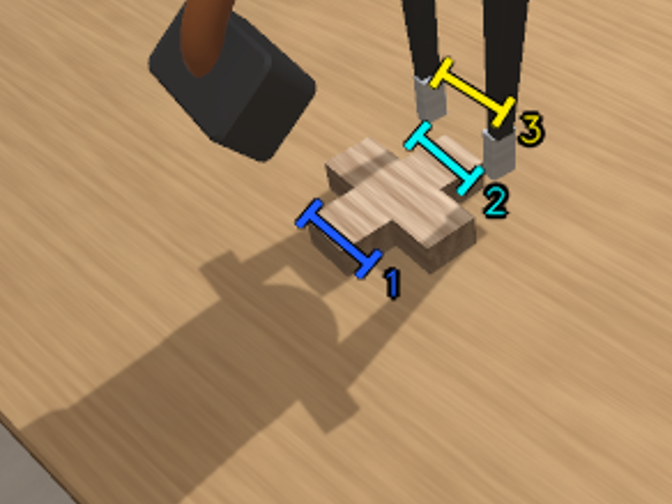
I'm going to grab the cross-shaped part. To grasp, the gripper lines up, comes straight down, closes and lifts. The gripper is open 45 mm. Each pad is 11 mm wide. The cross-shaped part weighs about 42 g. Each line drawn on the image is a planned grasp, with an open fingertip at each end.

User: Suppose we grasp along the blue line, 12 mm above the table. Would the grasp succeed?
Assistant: Yes
